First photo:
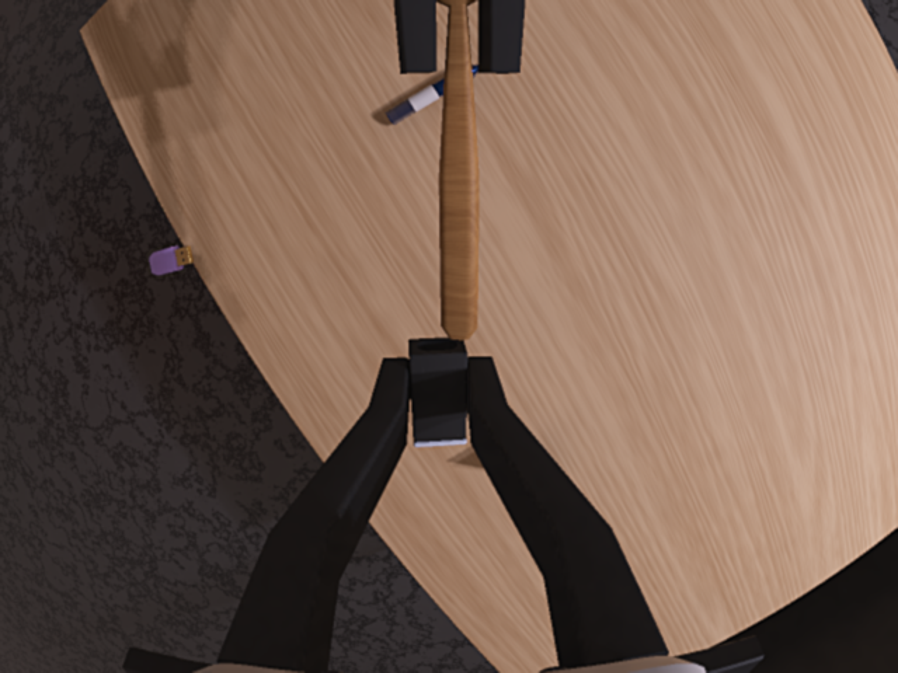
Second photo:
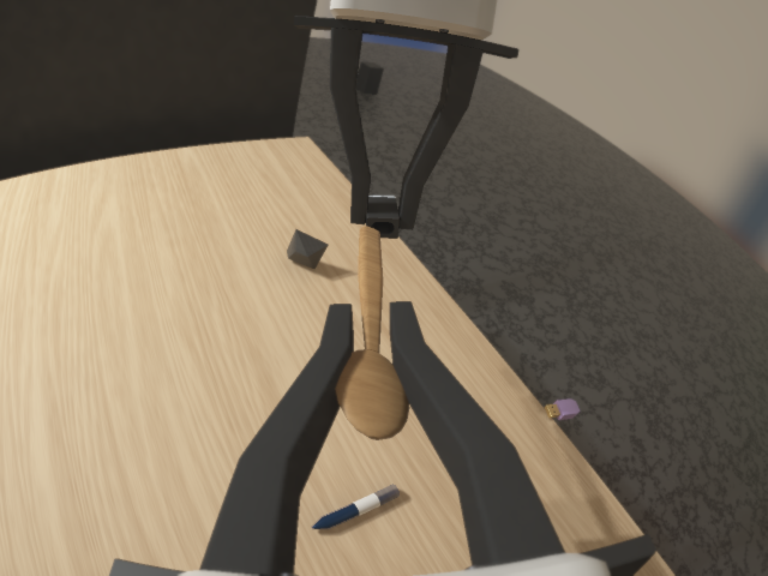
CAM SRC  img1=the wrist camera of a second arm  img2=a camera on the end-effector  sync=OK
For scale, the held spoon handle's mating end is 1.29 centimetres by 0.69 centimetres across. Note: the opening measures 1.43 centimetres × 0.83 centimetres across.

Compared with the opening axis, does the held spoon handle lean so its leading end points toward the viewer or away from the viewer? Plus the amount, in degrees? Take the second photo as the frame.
Toward, 0.1 deg

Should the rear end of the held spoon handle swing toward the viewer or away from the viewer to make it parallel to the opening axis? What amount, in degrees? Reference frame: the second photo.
Toward, 0.1 deg
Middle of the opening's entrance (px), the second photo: (382, 228)

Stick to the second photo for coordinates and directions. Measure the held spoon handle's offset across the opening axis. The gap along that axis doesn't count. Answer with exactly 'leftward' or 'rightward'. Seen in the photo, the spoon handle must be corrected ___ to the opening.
rightward
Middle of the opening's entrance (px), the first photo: (436, 345)
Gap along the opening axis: 2.3 mm
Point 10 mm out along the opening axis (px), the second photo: (383, 235)
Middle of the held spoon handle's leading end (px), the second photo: (369, 230)
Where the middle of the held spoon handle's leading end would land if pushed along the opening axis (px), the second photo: (369, 228)
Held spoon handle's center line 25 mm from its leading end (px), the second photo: (370, 249)
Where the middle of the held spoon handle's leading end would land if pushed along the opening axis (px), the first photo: (459, 343)
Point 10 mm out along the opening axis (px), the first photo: (436, 318)
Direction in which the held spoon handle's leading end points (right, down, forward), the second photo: [-0.04, -0.54, 0.84]

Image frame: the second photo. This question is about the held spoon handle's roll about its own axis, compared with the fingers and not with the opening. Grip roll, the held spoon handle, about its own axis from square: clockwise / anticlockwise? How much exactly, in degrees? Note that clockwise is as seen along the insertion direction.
Clockwise, 24.9 deg
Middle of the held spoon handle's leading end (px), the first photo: (459, 337)

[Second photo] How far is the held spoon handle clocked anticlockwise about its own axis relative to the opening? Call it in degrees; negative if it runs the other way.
-20.6
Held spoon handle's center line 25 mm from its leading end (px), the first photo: (459, 267)

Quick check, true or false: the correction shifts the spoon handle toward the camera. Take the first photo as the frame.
True
